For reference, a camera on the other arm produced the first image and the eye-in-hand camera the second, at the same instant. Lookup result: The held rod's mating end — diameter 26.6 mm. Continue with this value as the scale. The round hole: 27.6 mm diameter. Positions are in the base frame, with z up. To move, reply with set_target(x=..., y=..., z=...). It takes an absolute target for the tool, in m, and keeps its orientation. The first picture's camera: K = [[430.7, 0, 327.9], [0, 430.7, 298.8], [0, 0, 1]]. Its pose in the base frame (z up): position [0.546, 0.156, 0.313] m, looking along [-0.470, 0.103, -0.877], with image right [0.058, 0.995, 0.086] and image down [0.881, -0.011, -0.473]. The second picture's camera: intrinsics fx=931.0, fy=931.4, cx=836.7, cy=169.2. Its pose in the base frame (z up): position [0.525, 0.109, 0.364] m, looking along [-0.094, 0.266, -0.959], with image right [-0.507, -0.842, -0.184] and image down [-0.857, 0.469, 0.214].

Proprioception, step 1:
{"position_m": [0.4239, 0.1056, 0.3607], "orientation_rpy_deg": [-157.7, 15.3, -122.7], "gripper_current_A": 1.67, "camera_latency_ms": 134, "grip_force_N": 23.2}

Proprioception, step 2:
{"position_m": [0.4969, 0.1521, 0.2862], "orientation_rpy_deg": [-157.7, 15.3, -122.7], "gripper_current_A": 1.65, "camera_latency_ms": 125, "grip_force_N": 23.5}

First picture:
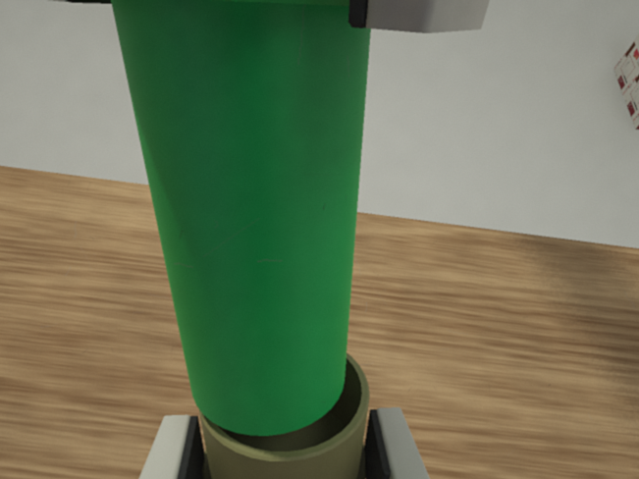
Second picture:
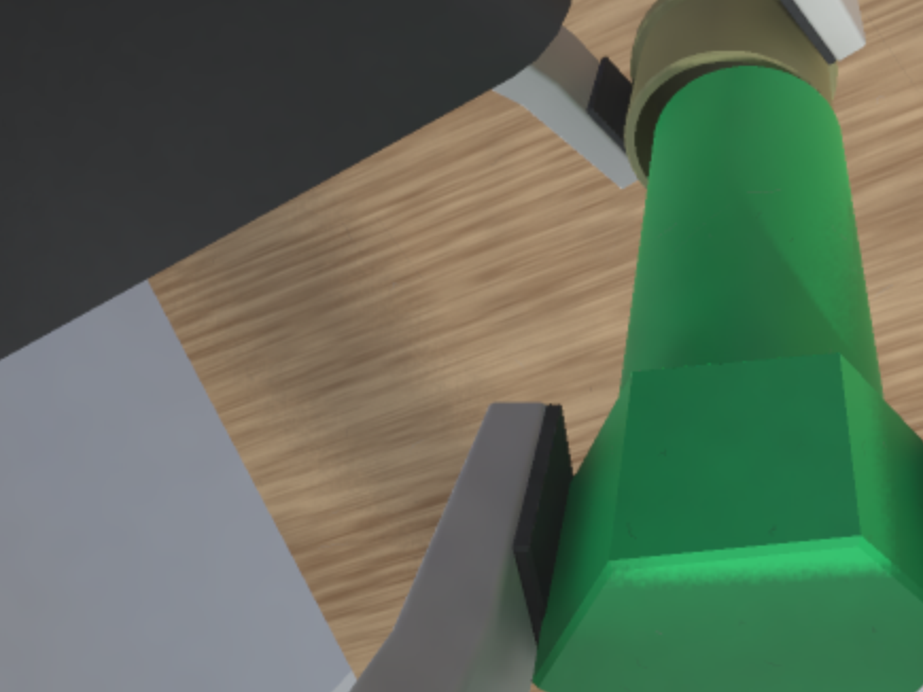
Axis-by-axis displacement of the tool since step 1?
[0.0730, 0.0465, -0.0745]

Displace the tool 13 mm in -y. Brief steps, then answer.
Now at [0.4969, 0.1521, 0.2862]
Move by [0.0000, -0.0130, 0.0000]
x: 0.4969 + 0.0000 = 0.4969
y: 0.1521 - 0.0130 = 0.1391
z: 0.2862 + 0.0000 = 0.2862
Final answer: set_target(x=0.4969, y=0.1391, z=0.2862)

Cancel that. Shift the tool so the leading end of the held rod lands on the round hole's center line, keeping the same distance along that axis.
set_target(x=0.4973, y=0.1549, z=0.2864)
